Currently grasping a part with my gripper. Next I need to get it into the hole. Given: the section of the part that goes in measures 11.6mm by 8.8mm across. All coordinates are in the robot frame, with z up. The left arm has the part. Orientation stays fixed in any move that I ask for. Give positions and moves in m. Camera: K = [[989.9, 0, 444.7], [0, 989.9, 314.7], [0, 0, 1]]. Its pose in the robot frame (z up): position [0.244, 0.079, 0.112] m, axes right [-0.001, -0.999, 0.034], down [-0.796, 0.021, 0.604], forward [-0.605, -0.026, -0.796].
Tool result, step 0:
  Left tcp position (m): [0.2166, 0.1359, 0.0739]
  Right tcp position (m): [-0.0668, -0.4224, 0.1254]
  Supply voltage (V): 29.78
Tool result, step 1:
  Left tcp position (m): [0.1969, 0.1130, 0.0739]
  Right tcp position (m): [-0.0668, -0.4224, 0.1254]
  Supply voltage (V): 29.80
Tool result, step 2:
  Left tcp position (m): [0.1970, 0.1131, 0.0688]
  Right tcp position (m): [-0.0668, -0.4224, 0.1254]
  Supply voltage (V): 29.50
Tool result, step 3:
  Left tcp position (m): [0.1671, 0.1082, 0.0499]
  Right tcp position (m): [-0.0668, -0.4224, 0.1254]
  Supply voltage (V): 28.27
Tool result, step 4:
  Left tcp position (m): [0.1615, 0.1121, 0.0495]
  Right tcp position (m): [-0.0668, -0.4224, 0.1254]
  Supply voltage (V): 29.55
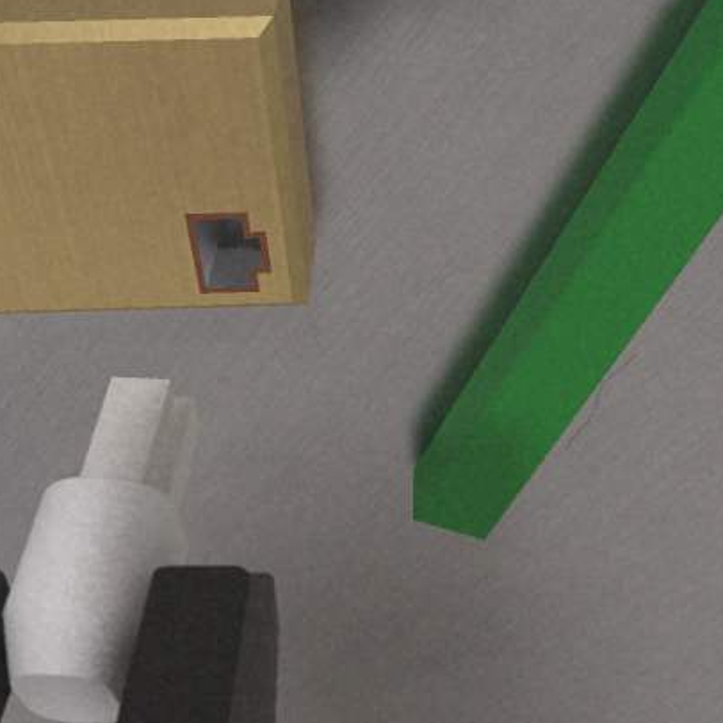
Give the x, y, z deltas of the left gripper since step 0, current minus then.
[-0.0551, -0.0238, -0.0244]
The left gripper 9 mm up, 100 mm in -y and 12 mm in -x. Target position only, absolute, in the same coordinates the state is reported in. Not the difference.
[0.1495, 0.0121, 0.0585]
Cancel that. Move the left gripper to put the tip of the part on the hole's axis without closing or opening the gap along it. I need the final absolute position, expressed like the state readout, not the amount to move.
[0.1608, 0.1085, 0.0495]
